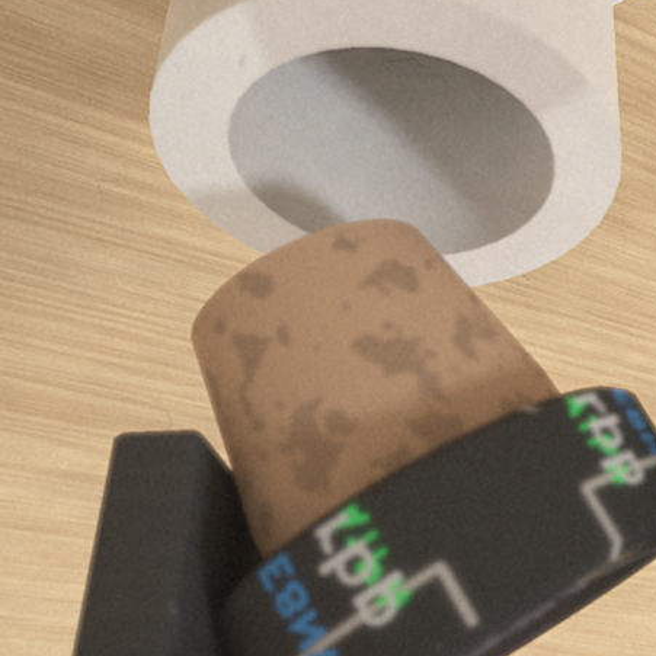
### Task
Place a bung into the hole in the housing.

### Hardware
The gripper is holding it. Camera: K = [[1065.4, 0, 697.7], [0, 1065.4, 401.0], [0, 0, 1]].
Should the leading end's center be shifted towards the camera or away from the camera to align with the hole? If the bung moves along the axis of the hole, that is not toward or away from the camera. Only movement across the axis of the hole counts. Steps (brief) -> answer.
Leading end at (314, 294), hole at (397, 165)
Gap along the axis ≈ 12.5 mm
Pushed straight in, it lands at (324, 197)
Its miss has a component of 41.8 px away from the camera
Scale that way ≈ 5.99 px/mm
Offset = 41.8 / 5.99 = 7.0 mm
Final answer: Towards
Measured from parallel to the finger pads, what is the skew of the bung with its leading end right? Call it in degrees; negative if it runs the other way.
-29
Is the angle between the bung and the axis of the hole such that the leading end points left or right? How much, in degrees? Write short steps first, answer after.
Leading end at (314, 294)
30 mm back along its center line: (459, 544)
If it were straight, that would be at (284, 575)
The difference has a component of 173.5 px right
At about 11.14 px/mm, that's 173.5 / 11.14 = 15.6 mm
Its rear end leans asin(15.6 / 30) = 31° that way, so its leading end points left
Final answer: Left, 31°
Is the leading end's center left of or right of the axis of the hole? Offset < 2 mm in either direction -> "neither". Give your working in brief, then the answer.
Leading end at (314, 294), hole at (397, 165)
Gap along the axis ≈ 12.5 mm
Pushed straight in, it lands at (324, 197)
Its miss has a component of 70.5 px left
Scale that way ≈ 9.96 px/mm
Offset = 70.5 / 9.96 = 7.1 mm
Final answer: Left
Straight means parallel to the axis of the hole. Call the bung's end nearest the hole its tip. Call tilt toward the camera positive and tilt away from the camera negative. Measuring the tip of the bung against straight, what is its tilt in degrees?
+5°
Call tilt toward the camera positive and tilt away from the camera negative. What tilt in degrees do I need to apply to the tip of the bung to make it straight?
-5°
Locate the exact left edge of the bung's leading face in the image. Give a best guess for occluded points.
(191, 341)
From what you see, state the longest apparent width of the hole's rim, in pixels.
329 px
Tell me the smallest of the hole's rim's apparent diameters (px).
206 px
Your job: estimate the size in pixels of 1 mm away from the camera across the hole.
6.2
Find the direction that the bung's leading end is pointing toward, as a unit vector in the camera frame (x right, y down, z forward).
[-0.53, -0.83, 0.16]
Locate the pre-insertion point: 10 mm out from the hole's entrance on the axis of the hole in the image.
(392, 243)
